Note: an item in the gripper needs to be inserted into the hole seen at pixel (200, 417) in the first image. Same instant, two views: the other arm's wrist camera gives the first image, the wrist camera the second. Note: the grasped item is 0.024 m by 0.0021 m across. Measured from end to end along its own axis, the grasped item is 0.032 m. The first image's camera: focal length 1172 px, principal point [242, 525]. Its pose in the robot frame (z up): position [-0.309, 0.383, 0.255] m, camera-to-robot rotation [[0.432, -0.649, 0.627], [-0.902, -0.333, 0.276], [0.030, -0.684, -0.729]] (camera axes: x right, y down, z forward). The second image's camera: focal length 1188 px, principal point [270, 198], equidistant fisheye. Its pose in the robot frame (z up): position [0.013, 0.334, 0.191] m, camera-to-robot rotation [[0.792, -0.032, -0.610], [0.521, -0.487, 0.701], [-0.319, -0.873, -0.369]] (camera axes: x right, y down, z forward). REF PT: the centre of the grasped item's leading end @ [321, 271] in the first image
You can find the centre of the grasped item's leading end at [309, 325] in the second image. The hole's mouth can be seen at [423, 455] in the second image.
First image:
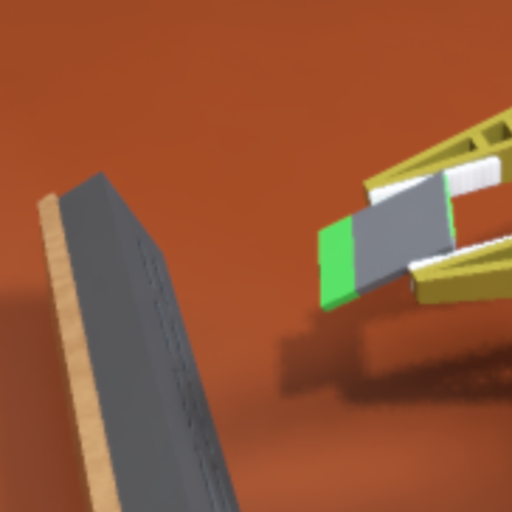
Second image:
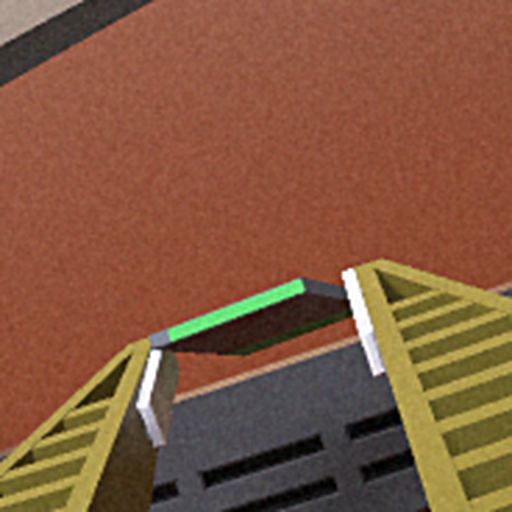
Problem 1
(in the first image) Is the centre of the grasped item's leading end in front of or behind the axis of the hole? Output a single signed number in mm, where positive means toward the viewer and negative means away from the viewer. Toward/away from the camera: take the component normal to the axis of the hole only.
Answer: 27.3

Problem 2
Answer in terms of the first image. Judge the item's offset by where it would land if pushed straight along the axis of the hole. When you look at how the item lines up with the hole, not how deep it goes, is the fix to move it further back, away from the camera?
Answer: Yes

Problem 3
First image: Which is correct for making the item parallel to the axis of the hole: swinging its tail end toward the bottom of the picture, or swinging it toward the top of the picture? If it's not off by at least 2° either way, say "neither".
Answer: up

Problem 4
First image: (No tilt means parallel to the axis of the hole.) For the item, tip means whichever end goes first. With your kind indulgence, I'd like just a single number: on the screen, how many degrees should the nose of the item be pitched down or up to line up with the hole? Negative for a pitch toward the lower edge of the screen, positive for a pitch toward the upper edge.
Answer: -5°

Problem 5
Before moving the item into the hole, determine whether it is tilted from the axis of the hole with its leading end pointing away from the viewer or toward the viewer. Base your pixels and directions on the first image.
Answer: away

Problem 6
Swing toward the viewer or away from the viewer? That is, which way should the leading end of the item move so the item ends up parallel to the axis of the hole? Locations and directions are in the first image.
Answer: toward

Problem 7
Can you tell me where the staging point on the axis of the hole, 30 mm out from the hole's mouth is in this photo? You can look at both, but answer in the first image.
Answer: [301, 361]

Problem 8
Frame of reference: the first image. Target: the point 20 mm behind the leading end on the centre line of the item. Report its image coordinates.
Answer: [400, 233]

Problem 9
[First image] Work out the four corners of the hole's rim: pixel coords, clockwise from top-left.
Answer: [189, 383], [194, 390], [213, 453], [207, 446]

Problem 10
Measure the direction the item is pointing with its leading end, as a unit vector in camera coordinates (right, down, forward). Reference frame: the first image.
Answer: [-0.82, 0.31, 0.48]

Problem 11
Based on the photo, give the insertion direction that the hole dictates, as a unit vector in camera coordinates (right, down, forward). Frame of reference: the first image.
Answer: [-0.86, 0.46, 0.22]

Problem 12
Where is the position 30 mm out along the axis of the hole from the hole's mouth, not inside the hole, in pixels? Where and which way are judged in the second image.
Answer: [428, 471]

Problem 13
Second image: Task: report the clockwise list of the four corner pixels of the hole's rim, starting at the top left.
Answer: [360, 468], [480, 427], [485, 442], [365, 482]

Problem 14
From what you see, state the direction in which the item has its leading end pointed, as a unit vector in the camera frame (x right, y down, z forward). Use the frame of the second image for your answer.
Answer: [0.39, 0.14, 0.91]

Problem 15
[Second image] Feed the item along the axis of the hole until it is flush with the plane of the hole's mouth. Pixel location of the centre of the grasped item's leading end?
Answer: [324, 329]

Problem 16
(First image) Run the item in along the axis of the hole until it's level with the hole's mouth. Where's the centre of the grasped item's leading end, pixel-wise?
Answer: [147, 372]

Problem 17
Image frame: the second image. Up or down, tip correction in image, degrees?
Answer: Up 2°

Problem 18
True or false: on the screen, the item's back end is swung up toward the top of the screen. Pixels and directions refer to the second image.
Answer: True
